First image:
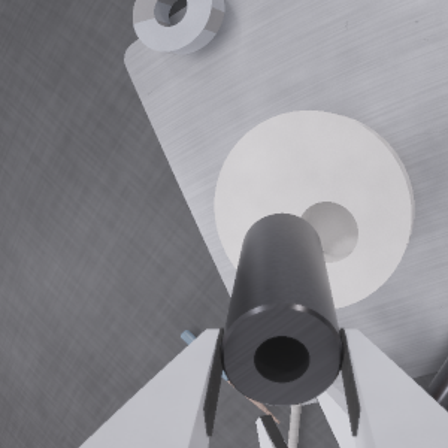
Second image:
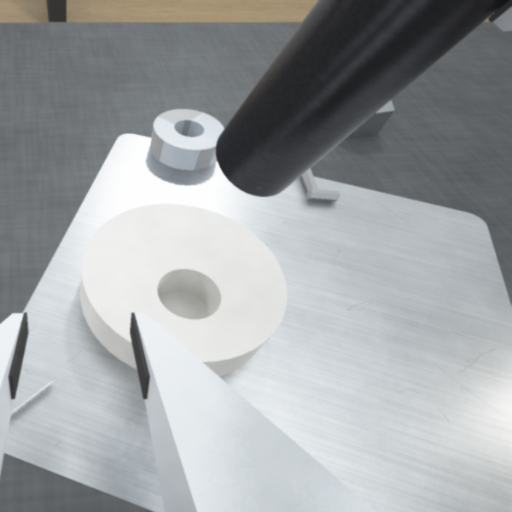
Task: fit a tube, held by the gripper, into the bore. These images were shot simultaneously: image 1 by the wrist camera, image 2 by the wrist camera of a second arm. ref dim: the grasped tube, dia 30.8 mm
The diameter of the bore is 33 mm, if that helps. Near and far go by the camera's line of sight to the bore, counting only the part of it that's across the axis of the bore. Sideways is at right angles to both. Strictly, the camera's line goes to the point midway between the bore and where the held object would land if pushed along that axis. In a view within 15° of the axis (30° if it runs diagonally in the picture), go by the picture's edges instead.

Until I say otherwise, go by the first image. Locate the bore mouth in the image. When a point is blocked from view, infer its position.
(327, 232)

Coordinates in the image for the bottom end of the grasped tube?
(281, 251)

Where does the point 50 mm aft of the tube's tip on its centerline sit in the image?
(281, 312)

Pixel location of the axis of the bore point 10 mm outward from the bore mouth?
(322, 236)

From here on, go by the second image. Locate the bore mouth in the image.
(189, 293)

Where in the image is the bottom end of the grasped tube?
(255, 158)

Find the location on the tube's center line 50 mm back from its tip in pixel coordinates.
(383, 20)

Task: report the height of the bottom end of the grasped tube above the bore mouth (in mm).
73.5 mm

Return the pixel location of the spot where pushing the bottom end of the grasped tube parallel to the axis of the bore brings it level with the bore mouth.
(196, 286)

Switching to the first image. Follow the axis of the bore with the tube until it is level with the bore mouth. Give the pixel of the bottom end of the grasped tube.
(327, 220)

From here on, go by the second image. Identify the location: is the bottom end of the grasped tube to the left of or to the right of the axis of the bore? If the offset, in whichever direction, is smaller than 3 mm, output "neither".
neither

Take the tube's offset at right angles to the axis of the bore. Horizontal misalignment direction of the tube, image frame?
right

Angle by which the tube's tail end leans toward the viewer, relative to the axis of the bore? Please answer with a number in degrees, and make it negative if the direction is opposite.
13

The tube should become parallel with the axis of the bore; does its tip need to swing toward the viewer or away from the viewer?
Toward

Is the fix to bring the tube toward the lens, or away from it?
Toward the lens, 6.2 mm.

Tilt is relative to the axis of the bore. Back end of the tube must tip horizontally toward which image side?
Left

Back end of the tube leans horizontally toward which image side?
Right
